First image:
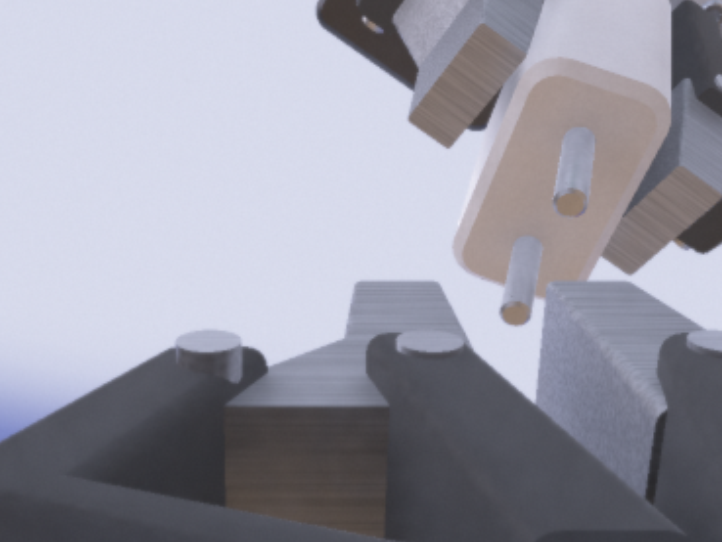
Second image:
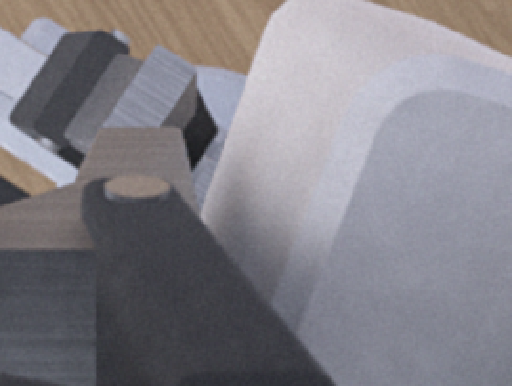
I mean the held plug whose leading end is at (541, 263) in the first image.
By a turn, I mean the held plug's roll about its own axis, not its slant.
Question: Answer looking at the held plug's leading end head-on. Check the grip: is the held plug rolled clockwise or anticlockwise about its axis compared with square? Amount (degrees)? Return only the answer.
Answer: anticlockwise, 17°

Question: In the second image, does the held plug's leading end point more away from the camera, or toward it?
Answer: away

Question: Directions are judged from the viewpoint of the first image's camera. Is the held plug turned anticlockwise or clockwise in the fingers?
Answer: anticlockwise
